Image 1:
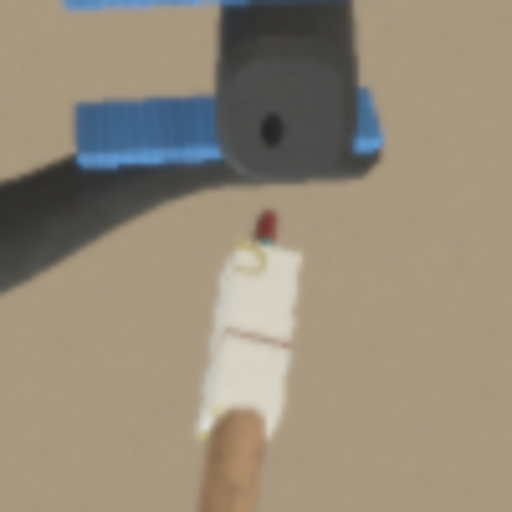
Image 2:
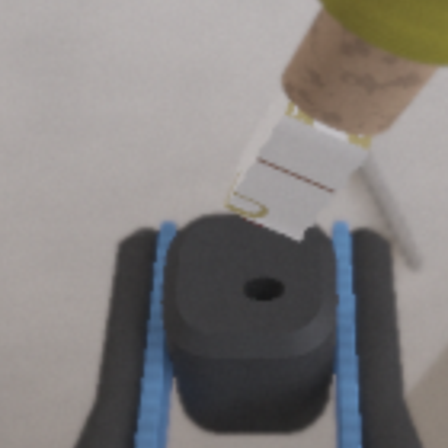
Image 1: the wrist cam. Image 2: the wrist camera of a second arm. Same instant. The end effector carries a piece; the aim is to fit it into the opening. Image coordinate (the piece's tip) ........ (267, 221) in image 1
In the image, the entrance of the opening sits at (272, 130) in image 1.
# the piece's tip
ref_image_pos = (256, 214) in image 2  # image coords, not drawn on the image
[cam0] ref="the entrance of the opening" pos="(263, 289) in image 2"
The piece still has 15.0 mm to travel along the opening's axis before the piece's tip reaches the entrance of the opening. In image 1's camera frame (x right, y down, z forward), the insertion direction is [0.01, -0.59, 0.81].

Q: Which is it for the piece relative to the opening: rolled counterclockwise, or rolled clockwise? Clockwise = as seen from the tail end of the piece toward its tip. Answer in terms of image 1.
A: clockwise
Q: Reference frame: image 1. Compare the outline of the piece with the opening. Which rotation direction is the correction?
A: Counterclockwise
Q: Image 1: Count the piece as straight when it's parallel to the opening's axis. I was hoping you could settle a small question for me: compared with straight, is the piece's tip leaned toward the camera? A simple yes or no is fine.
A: Yes
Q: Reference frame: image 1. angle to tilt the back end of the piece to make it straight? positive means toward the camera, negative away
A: +16°
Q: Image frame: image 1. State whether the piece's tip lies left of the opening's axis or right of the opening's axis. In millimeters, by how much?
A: 0 mm
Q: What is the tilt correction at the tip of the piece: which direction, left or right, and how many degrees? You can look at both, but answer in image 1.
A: Left, 6°
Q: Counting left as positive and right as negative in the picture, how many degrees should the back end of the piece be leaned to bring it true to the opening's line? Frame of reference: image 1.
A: -6°
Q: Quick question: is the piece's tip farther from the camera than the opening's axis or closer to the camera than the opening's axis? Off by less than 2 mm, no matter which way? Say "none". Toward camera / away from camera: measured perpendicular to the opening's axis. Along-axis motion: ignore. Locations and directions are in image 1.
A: none
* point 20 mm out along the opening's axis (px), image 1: (271, 258)
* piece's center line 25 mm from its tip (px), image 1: (231, 470)
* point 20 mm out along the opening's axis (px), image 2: (259, 178)
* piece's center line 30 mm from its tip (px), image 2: (381, 35)
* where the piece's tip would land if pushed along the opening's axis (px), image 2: (259, 293)
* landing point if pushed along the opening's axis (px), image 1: (267, 127)
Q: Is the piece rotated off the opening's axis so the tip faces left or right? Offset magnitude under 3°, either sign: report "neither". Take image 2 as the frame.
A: left
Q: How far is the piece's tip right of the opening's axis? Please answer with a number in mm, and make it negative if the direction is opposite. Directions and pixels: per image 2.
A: 0
